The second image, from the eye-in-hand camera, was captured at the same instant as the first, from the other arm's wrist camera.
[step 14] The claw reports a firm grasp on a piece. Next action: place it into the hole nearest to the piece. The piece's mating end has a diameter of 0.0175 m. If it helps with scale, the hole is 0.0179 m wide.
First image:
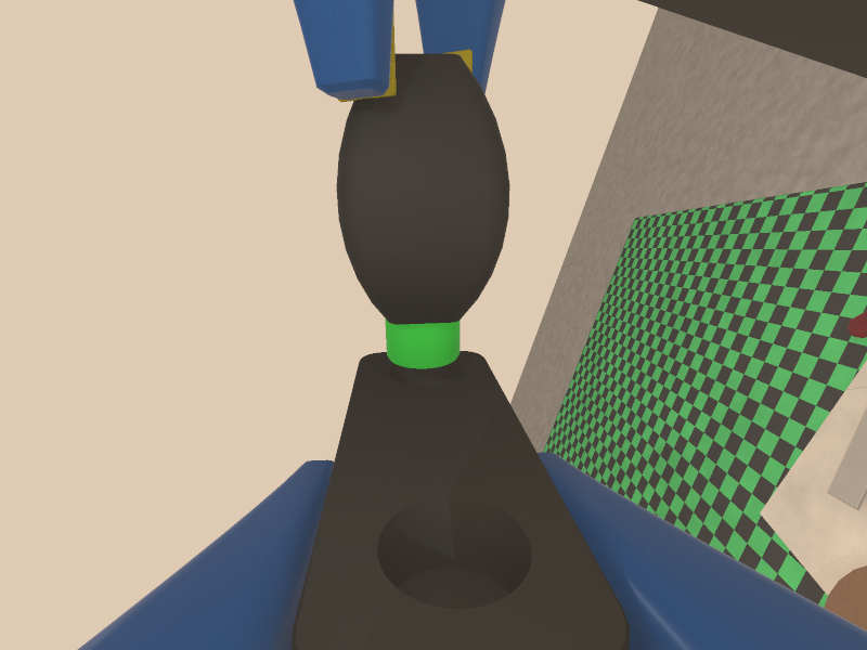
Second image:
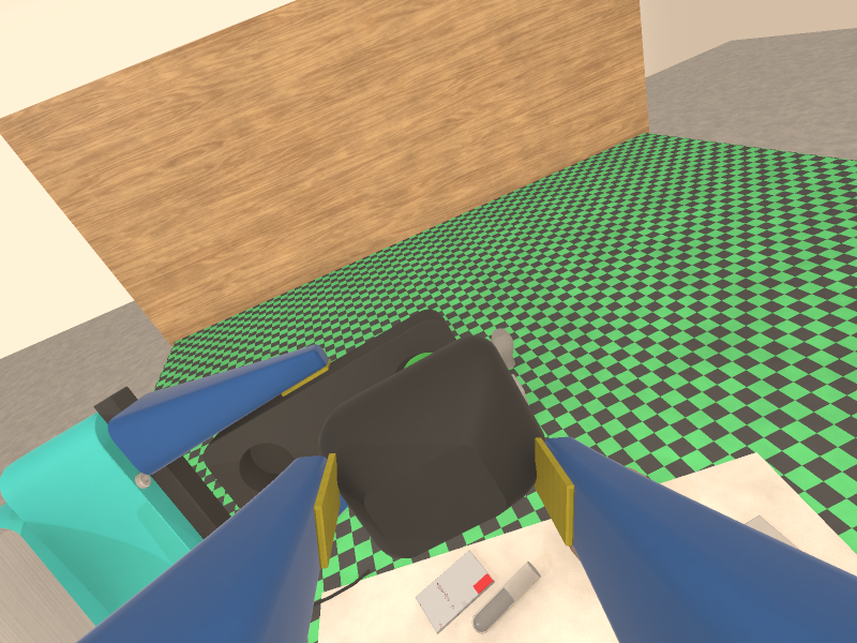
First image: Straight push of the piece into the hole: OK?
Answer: No. Swing the piece's tail end 3 degrees farther from the camera, pivoting on its tip. Shift the piece 1 mm right and 3 mm closer to the camera. Then slide it straight in.
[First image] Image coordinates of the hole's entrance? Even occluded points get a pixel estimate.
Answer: (426, 371)
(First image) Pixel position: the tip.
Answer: (423, 354)
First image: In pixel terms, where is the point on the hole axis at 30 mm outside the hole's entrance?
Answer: (426, 243)
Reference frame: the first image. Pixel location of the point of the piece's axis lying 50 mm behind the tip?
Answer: (418, 130)
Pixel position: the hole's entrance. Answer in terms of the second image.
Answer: (422, 380)
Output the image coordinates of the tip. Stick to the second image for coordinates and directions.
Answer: (430, 378)
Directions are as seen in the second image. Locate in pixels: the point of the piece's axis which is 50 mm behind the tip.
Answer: (433, 467)
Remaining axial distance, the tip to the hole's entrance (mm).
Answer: 3 mm
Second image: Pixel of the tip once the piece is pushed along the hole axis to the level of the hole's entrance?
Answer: (429, 375)
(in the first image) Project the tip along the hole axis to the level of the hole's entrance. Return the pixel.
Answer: (423, 367)
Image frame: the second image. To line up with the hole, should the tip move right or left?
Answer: left
